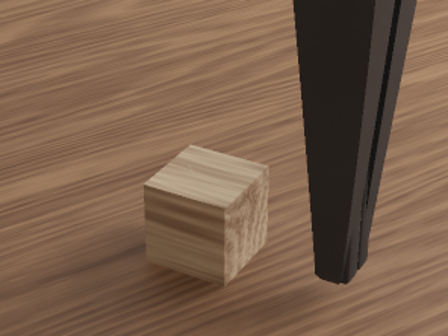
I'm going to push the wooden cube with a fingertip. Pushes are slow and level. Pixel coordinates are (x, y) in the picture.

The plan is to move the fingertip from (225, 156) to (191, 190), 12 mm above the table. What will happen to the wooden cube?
It slides, and turns counterclockwise by about 25° (seen from above).
